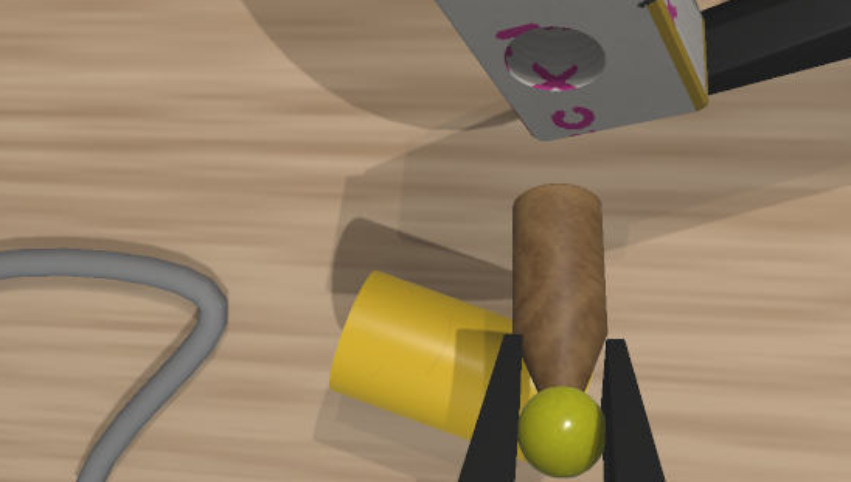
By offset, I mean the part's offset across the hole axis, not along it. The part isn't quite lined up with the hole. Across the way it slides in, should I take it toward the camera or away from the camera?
toward

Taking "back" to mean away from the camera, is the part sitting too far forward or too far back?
too far back

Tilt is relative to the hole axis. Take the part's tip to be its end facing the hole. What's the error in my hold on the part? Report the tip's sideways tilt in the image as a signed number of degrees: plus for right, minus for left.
-3°

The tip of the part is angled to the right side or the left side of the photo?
It is angled to the left side.

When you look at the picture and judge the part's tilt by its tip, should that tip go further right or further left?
The tip should go further right.

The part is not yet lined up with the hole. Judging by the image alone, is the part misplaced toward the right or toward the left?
Toward the right
